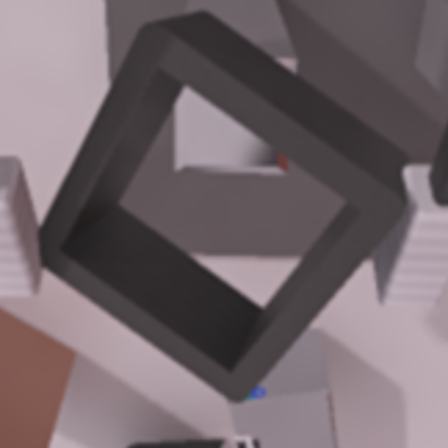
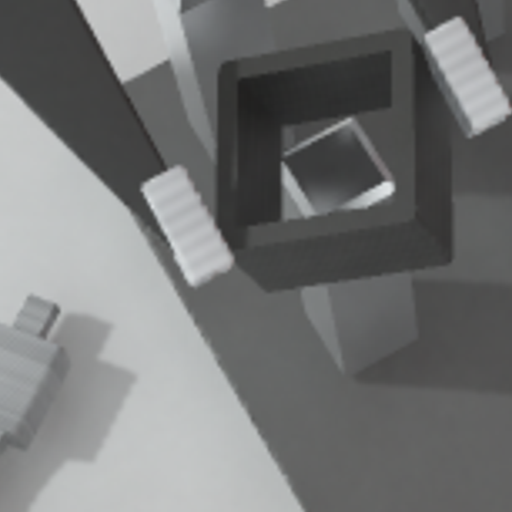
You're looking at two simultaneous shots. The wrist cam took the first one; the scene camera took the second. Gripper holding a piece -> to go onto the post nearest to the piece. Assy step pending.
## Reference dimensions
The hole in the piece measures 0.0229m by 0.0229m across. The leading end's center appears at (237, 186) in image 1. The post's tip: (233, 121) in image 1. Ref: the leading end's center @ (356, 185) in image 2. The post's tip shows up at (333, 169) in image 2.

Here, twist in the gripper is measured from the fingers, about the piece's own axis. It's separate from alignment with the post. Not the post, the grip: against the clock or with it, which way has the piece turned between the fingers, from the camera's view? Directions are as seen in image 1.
with
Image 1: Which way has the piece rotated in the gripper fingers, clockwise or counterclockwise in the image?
Clockwise
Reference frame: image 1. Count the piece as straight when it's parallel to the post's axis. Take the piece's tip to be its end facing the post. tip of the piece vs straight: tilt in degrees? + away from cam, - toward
+8°
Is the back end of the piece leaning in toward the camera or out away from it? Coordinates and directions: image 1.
toward
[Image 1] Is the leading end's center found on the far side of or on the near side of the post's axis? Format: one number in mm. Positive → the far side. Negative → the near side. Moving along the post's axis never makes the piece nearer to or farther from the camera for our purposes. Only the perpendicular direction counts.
6.3
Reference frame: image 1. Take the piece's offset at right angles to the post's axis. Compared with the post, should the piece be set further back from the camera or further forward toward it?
Further forward
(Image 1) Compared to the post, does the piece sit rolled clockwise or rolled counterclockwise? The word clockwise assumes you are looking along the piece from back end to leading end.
Clockwise
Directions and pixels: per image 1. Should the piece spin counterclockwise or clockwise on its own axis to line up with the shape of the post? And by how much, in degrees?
Counterclockwise, 30°
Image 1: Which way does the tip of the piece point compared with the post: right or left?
Right
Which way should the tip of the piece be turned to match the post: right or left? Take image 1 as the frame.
Left
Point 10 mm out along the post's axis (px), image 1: (235, 151)
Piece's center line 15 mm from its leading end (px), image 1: (201, 228)
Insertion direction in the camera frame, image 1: [0.03, -0.54, 0.84]
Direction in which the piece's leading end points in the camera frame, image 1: [0.30, -0.42, 0.86]
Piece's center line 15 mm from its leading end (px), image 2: (317, 143)
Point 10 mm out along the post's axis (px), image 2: (327, 137)
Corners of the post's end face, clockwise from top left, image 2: (281, 158), (348, 122), (386, 181), (318, 218)
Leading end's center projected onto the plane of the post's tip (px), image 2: (358, 200)
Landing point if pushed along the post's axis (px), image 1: (236, 170)
